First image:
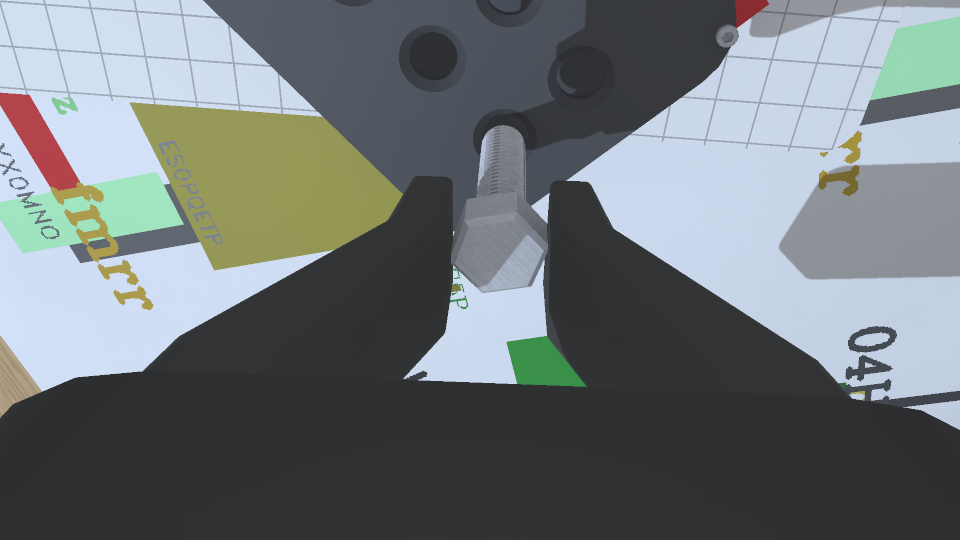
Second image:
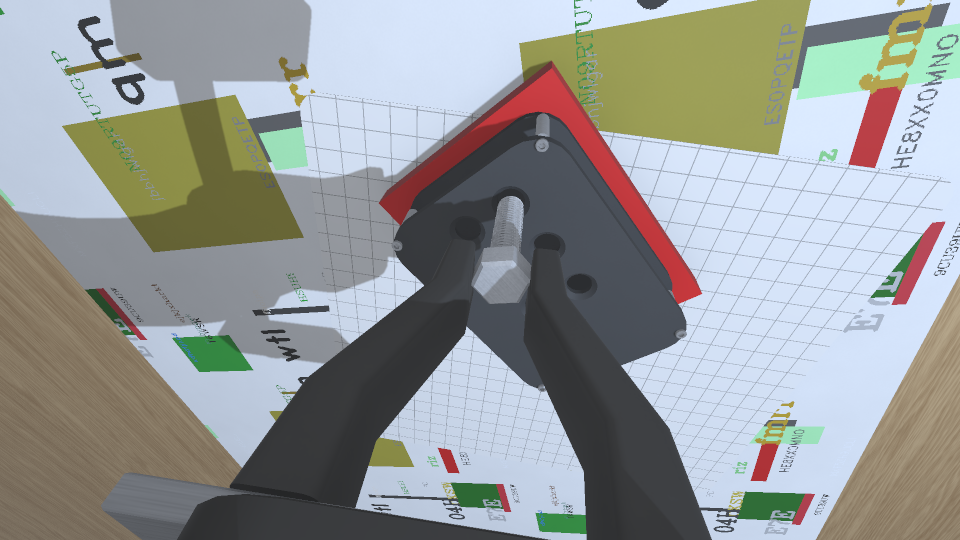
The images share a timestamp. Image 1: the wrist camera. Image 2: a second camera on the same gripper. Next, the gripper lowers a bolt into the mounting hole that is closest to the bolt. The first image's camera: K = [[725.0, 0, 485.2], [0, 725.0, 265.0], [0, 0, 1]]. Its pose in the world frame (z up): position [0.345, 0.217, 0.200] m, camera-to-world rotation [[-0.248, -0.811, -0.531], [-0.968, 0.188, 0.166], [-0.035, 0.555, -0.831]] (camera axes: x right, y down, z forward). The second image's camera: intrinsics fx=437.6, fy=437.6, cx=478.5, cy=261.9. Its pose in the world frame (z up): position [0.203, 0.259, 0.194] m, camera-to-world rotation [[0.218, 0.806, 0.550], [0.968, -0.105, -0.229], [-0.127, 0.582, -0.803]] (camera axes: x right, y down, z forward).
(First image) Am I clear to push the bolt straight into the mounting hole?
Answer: Yes. It's lined up and straight, so guide it straight in.
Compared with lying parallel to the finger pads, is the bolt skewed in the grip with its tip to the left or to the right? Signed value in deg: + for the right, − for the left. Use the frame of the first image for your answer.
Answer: 0
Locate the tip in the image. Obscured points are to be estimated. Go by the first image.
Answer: (503,144)
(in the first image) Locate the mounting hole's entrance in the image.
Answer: (504,139)
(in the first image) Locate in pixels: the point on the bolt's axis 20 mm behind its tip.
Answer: (501,185)
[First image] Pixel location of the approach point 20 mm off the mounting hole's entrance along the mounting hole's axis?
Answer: (503,178)
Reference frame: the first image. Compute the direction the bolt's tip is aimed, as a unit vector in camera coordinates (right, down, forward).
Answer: [0.04, -0.55, 0.83]
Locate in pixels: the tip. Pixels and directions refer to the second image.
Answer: (510,207)
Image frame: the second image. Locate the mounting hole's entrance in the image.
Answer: (510,203)
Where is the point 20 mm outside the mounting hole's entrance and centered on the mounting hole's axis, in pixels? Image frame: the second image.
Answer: (506,231)
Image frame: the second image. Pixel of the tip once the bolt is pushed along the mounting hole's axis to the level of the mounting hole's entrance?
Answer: (511,203)
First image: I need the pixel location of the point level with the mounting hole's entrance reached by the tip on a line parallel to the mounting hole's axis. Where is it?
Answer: (503,139)
